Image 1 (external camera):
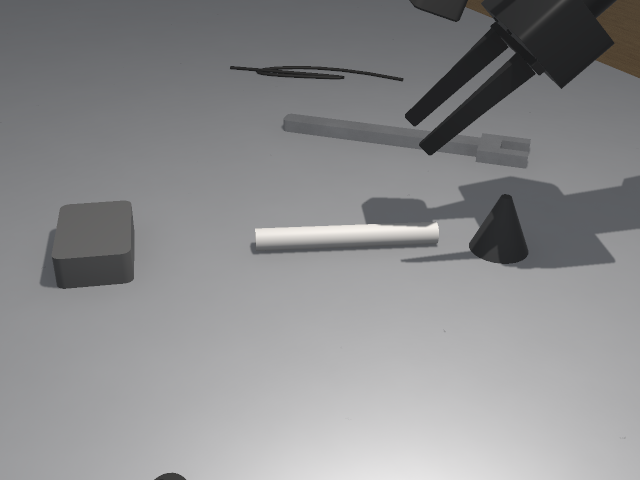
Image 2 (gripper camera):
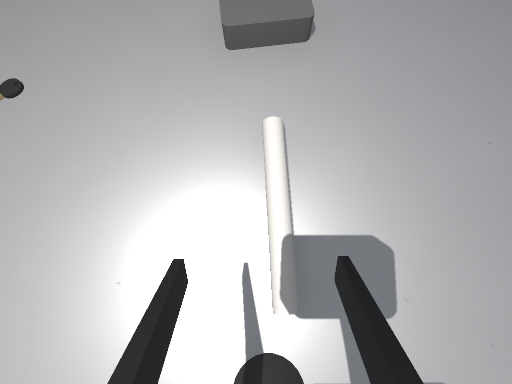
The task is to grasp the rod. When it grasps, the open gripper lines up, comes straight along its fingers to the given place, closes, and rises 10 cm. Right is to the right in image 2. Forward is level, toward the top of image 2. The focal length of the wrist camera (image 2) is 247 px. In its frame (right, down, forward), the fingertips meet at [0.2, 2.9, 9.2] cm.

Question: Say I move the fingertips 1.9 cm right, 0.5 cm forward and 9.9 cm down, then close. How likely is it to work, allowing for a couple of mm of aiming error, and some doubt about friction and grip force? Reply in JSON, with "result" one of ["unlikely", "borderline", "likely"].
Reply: {"result": "likely"}
